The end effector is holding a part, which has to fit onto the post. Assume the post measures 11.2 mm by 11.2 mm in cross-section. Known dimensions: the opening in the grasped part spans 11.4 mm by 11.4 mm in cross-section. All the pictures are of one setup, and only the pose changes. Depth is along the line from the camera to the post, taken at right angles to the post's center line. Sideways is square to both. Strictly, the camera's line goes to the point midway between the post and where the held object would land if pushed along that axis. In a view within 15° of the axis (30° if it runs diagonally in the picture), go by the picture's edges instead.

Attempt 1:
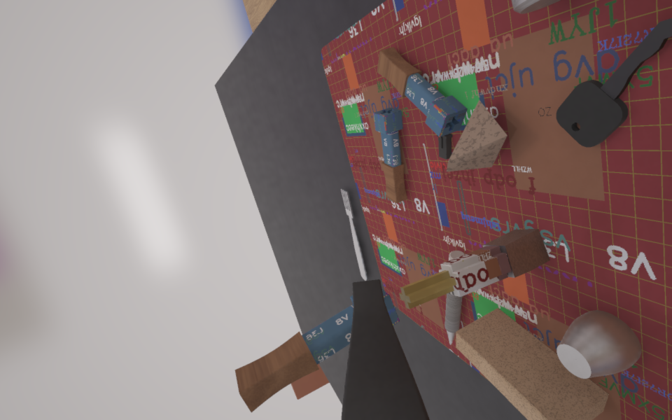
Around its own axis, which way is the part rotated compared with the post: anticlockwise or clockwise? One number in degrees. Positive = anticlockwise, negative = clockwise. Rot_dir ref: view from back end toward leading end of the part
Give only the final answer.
-17.3
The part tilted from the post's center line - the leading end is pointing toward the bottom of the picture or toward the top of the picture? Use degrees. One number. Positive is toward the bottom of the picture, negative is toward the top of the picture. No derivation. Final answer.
-9.3
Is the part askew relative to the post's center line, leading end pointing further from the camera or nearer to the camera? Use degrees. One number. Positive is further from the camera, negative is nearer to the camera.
-5.7
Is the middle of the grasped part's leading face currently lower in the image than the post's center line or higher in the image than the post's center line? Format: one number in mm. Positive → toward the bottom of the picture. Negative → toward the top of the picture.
-1.8
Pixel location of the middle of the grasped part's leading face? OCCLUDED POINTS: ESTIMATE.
x=386, y=301
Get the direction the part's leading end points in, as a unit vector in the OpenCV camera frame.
[0.86, -0.45, 0.25]

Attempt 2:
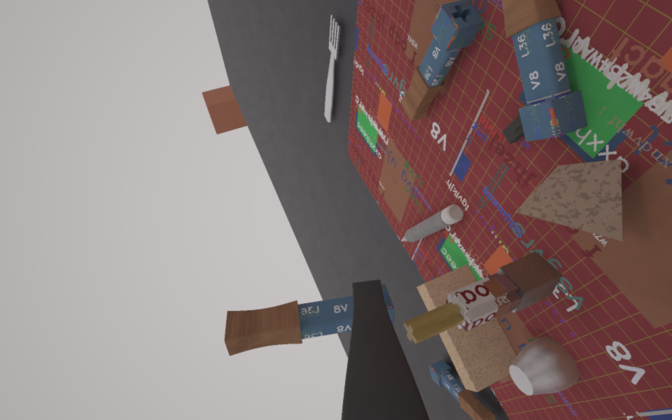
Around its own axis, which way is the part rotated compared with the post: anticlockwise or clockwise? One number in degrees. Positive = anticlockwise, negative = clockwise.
6.3
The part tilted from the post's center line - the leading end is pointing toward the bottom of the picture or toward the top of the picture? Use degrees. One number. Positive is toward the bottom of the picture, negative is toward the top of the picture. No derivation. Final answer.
12.3
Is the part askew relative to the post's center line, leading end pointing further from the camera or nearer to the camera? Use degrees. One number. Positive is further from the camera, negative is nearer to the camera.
-6.8
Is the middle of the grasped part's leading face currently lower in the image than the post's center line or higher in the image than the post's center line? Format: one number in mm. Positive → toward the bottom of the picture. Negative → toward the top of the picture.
-15.0
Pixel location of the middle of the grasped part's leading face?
x=388, y=306
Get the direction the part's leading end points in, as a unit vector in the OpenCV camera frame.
[0.99, -0.13, 0.11]

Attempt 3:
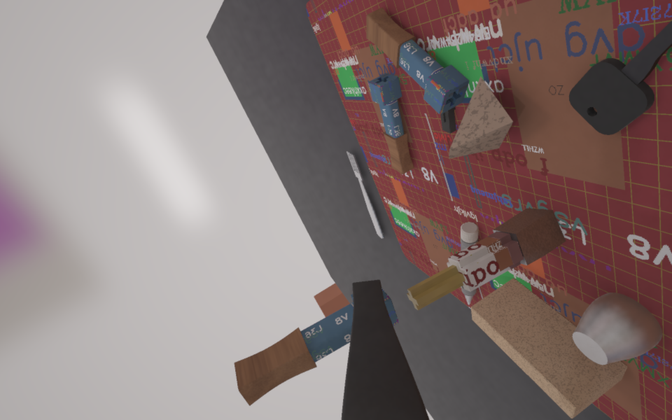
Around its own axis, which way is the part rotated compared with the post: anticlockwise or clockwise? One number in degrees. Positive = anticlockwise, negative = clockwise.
-19.1
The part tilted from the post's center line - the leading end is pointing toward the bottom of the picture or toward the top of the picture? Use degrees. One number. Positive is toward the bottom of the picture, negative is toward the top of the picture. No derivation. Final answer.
-1.1
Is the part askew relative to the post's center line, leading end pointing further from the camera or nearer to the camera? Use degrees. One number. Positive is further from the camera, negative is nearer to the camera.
-0.5
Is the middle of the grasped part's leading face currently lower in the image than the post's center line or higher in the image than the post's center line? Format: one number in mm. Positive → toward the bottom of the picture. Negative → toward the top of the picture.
-5.1
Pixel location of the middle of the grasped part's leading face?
x=387, y=301
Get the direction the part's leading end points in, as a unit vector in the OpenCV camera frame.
[0.88, -0.44, 0.18]

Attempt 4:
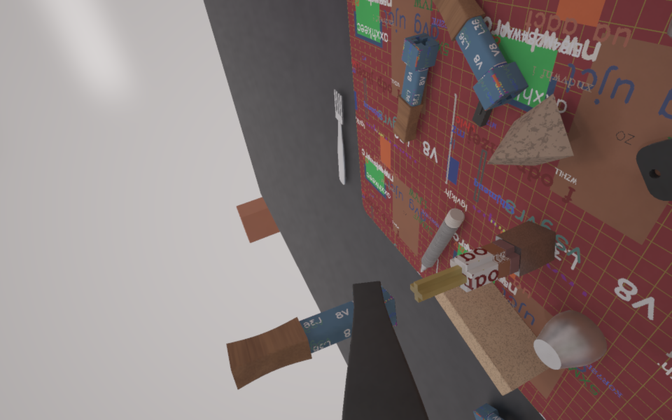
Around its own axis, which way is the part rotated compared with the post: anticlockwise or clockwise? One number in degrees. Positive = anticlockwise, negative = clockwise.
0.0
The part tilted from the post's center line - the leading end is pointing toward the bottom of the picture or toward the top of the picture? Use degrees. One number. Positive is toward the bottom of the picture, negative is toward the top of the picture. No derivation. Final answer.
0.0
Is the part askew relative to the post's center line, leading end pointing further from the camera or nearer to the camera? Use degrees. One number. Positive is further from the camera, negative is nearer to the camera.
0.0
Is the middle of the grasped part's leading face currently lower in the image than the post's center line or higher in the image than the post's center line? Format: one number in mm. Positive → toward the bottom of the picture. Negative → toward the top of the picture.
0.0
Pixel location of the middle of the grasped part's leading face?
x=387, y=303
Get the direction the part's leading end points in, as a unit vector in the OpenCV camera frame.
[0.92, -0.27, 0.29]

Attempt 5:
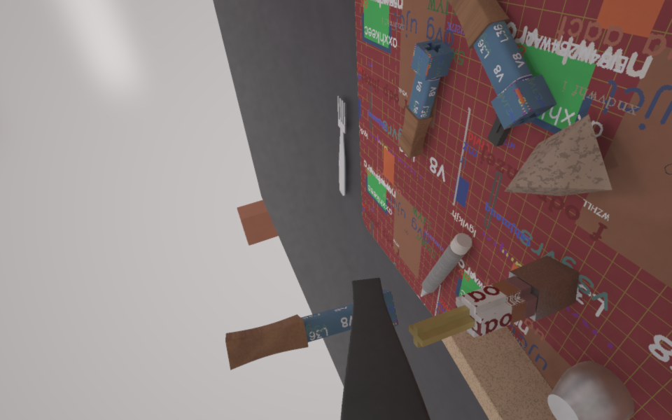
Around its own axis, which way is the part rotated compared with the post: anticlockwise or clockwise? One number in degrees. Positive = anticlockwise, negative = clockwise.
27.5
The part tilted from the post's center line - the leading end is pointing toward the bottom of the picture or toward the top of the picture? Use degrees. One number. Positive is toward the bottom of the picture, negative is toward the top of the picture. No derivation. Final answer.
2.8
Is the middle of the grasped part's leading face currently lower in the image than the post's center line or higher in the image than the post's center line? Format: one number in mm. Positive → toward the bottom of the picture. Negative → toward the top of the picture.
-16.9
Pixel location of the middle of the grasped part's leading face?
x=388, y=306
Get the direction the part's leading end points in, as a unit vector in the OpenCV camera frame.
[0.94, -0.17, 0.29]

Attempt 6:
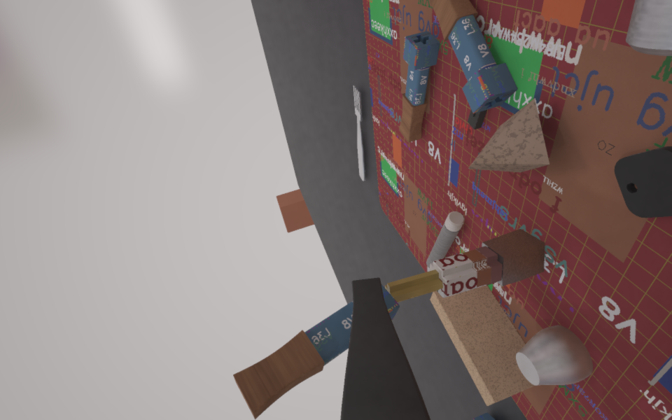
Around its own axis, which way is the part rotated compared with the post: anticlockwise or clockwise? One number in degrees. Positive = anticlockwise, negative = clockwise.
-29.6
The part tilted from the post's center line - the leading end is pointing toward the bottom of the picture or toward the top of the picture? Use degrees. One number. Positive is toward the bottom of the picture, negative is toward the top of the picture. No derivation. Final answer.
-15.5
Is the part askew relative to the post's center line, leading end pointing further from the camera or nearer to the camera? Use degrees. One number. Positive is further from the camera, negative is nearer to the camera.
12.9
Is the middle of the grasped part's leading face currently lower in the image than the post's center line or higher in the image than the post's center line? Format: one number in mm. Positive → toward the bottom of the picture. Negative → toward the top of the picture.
2.5
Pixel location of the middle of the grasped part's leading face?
x=385, y=300
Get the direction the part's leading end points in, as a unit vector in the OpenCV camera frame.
[0.80, -0.40, 0.45]
